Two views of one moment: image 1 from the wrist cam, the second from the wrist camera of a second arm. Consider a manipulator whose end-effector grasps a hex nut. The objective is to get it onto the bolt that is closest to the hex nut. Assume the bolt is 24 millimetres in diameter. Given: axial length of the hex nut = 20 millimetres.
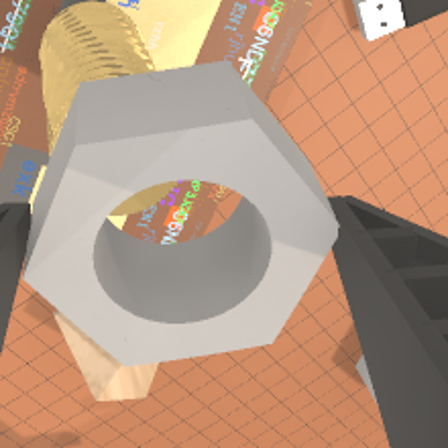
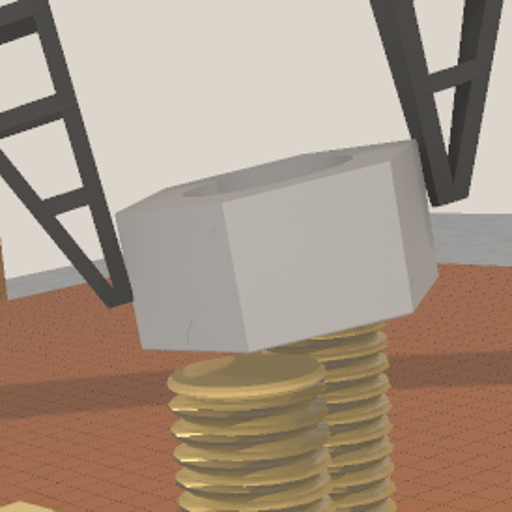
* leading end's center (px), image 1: (170,181)
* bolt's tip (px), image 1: (120,159)
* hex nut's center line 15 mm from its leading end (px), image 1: (179,234)
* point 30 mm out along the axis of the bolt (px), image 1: (150,266)
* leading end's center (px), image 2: (290,314)
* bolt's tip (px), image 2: (245,369)
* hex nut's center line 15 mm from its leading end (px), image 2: (272,213)
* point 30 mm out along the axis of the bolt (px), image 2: (230,165)
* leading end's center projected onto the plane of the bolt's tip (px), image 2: (293,365)
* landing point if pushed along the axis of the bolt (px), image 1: (161,158)
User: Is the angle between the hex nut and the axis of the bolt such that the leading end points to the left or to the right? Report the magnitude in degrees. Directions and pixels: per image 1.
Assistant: 6° right
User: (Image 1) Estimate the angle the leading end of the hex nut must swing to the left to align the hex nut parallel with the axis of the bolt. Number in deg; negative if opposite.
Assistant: 6
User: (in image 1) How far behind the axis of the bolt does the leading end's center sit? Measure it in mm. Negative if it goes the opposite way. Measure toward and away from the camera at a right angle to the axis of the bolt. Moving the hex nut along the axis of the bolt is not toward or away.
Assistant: 2.2
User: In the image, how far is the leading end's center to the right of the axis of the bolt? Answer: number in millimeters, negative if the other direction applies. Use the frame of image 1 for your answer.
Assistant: 6.6
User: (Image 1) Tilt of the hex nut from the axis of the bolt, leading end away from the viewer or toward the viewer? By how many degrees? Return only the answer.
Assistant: 2° away
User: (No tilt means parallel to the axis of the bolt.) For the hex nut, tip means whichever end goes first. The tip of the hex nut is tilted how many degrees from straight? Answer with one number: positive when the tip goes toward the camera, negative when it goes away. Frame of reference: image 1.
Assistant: -2°
